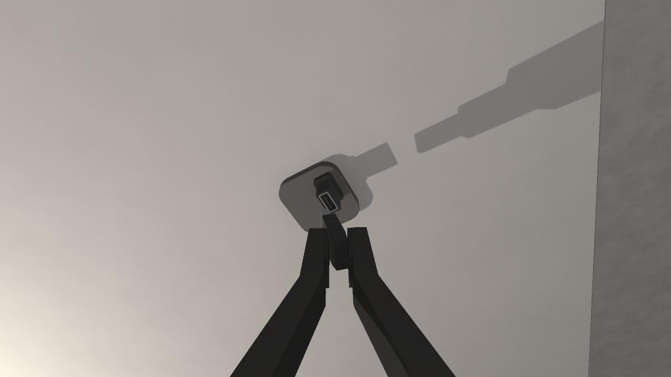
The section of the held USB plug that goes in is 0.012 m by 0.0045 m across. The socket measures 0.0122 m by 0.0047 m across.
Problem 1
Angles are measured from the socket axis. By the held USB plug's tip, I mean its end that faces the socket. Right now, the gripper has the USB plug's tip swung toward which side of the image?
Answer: Left
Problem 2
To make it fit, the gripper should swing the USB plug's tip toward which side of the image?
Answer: Right
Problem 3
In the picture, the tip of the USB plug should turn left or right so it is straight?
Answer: right
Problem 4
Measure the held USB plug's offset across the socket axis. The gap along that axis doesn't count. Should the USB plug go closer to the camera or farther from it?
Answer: Closer
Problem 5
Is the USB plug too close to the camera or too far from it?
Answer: Too far
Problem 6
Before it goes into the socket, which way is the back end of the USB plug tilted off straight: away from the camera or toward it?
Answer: The back end is tilted 9° toward the camera.
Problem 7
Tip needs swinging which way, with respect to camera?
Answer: Toward the camera.
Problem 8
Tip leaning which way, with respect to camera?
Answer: Away from the camera.
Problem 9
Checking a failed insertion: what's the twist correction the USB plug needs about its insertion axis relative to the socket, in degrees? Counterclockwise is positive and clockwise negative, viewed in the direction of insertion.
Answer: 28°
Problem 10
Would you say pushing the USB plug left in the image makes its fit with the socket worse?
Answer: Yes
